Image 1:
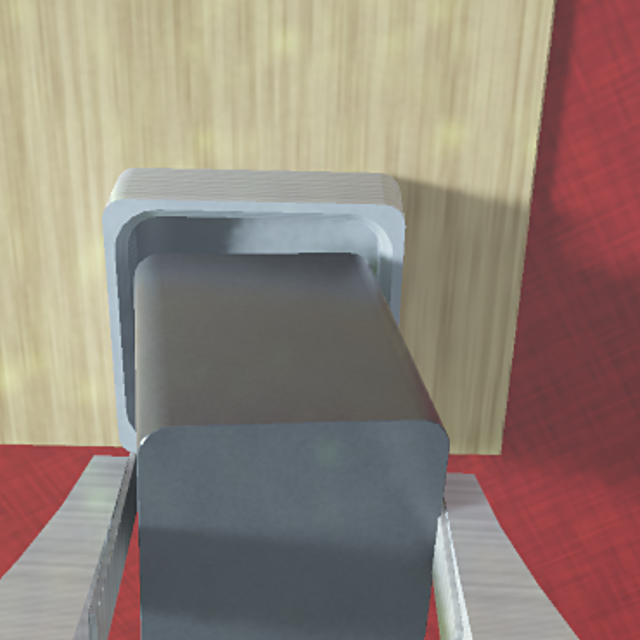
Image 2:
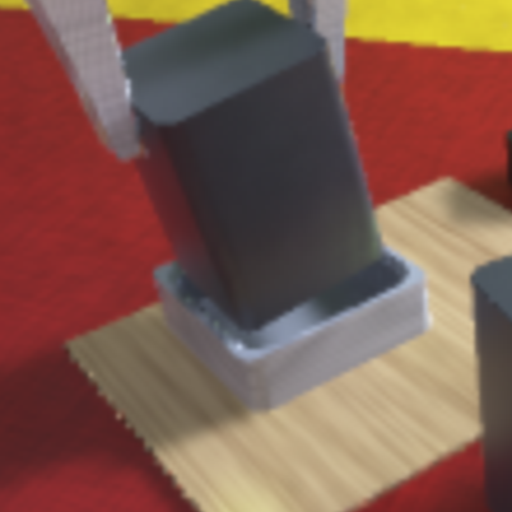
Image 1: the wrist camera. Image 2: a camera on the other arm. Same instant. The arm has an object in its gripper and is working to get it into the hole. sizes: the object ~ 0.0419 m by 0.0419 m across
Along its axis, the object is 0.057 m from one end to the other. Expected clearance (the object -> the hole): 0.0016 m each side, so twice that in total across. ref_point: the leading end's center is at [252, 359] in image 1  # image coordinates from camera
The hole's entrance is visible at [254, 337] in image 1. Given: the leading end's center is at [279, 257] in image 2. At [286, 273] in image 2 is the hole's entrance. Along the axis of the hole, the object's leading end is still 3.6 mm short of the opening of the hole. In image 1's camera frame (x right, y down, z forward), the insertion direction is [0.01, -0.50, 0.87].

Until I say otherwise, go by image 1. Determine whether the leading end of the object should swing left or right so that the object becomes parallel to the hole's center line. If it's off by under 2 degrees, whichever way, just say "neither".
Right

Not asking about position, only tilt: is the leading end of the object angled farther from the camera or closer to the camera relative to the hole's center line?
Farther

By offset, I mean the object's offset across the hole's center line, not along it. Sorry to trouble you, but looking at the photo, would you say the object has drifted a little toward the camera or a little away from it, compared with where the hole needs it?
away

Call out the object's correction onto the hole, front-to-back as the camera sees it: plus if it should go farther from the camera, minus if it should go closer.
-2.8 mm

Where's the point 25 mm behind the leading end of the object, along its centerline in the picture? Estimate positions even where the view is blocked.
[266, 431]

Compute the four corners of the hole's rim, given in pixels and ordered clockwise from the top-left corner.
[123, 219], [383, 225], [371, 442], [138, 437]

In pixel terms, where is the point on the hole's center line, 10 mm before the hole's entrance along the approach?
[251, 363]

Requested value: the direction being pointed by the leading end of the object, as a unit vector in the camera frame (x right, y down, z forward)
[-0.14, -0.48, 0.86]

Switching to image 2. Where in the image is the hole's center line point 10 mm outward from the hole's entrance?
[280, 239]

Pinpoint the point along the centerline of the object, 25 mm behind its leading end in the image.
[250, 176]

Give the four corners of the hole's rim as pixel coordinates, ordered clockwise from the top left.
[167, 271], [315, 209], [410, 275], [252, 350]

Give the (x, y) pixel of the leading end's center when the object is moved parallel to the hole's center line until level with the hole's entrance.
[281, 268]

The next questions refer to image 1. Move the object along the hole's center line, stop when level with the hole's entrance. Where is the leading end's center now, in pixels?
[253, 350]
